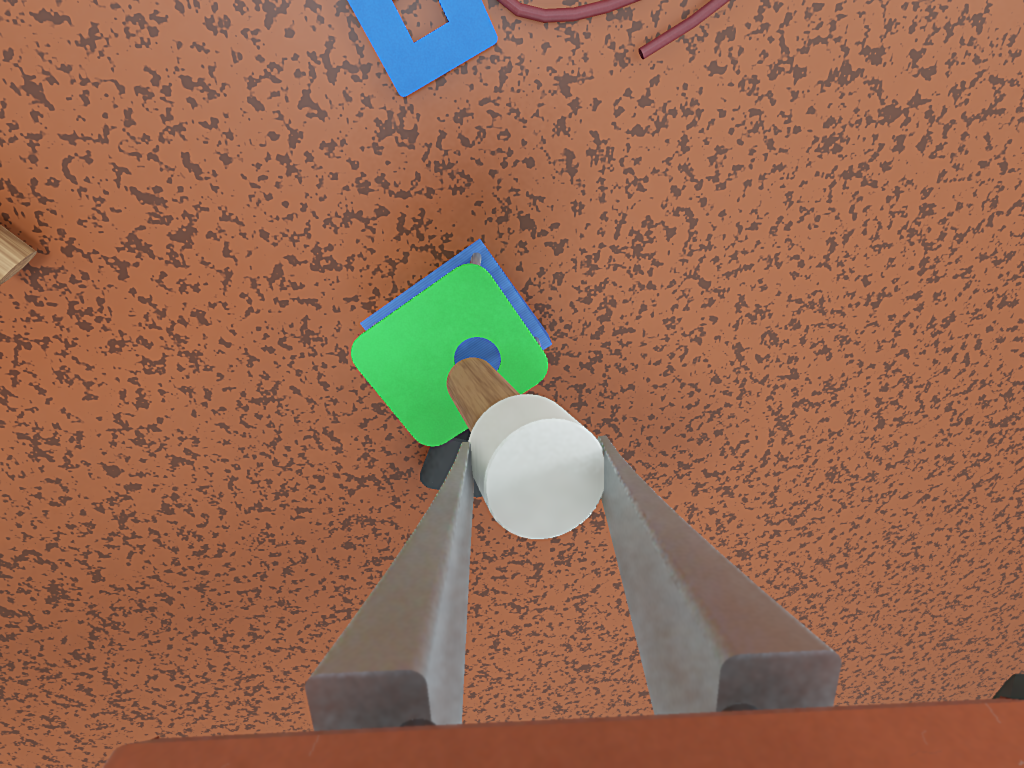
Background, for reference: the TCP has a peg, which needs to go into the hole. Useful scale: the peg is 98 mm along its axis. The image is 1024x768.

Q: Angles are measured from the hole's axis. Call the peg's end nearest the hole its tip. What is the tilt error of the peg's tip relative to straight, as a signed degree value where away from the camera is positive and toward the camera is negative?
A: +7°
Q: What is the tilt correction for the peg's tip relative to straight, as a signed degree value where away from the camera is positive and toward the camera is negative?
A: -7°
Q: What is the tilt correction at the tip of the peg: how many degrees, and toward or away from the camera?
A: 7° toward the camera
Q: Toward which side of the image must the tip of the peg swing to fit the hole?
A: Right
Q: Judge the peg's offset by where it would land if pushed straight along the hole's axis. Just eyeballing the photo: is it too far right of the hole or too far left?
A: It's too far left.
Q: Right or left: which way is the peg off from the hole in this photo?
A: It's off to the left.
